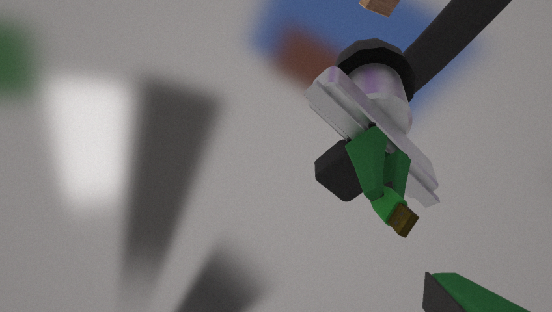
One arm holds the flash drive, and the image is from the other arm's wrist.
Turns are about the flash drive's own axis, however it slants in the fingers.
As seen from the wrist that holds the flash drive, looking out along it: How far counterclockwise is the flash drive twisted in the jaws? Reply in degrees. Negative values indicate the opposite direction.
-16.5

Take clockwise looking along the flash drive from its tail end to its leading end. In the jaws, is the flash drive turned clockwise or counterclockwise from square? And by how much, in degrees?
Clockwise, 16.5 degrees

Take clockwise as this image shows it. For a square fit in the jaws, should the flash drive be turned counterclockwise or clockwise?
Clockwise

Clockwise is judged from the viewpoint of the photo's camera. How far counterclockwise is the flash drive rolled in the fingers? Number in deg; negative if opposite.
16.5
